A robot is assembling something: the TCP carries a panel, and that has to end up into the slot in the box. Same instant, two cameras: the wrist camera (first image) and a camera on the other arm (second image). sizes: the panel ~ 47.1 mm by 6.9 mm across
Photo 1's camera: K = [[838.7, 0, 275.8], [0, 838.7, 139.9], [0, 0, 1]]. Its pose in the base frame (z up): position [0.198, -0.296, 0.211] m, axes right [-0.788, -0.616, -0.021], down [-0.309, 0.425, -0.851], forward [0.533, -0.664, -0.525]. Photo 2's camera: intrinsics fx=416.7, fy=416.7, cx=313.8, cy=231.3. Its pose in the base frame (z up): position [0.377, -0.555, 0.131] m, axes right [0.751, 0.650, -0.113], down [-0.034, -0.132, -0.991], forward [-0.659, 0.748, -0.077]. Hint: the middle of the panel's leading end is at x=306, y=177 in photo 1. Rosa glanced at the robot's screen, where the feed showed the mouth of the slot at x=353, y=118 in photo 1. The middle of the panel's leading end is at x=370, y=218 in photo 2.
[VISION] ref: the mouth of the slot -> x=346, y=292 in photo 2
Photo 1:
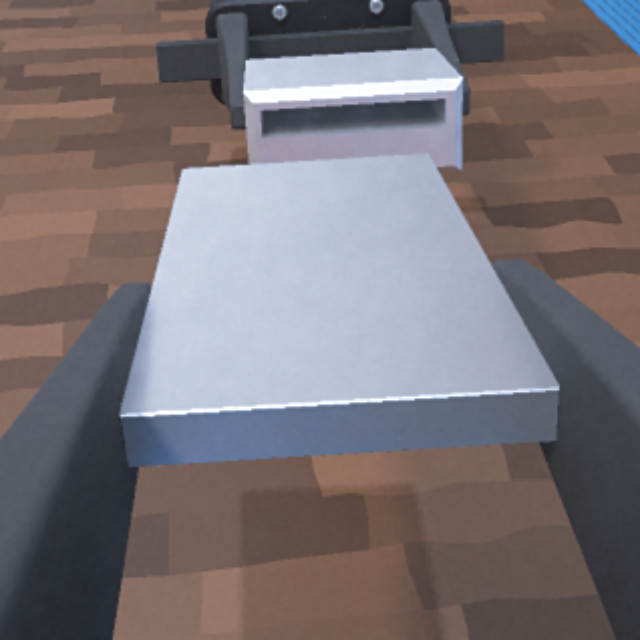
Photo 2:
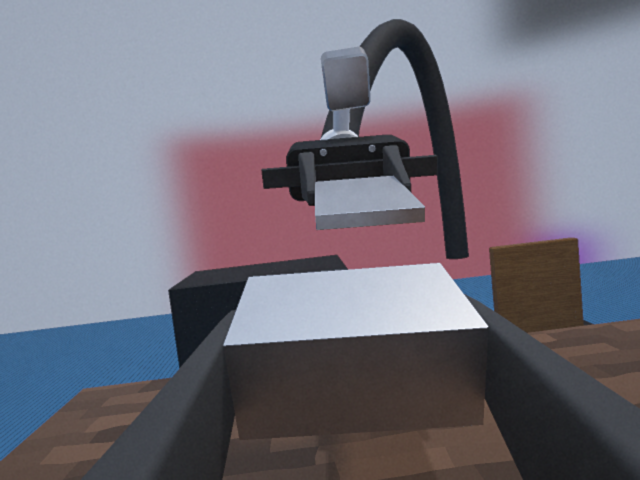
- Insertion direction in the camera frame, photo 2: [0.00, 0.30, -0.95]
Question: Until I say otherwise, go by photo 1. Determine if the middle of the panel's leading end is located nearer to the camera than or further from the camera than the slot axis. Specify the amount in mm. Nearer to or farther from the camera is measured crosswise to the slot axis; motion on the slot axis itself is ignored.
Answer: Nearer, 9 mm
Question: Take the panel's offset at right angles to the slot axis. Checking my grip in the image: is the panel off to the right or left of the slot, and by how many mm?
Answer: Left, 13 mm
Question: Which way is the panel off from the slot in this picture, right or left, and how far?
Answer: Left, 13 mm
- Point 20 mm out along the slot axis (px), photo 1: x=362, y=143
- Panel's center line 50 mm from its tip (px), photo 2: x=358, y=193
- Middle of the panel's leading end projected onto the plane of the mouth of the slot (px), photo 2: x=393, y=269
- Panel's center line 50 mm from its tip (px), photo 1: x=324, y=309
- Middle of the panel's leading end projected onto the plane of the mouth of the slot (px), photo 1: x=295, y=98
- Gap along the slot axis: 56 mm
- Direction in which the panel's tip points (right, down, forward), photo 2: [0.00, 0.30, -0.95]
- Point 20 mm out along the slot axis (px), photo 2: x=342, y=267
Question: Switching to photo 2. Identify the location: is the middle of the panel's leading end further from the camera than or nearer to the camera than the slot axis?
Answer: Nearer
